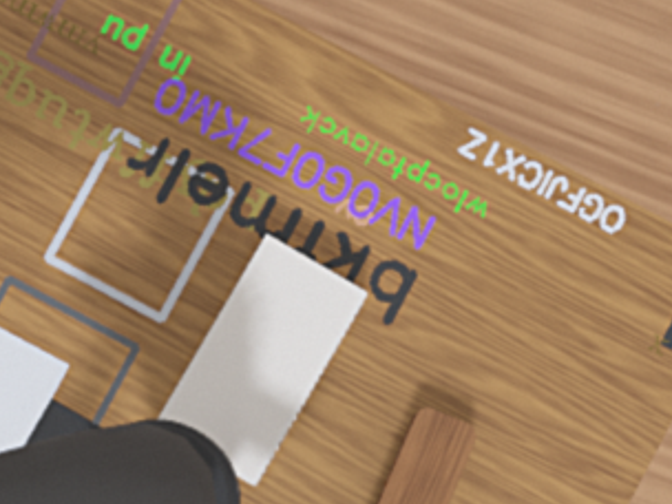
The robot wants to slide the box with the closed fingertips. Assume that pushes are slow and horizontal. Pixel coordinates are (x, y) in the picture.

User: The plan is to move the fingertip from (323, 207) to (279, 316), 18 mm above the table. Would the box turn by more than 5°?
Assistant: No
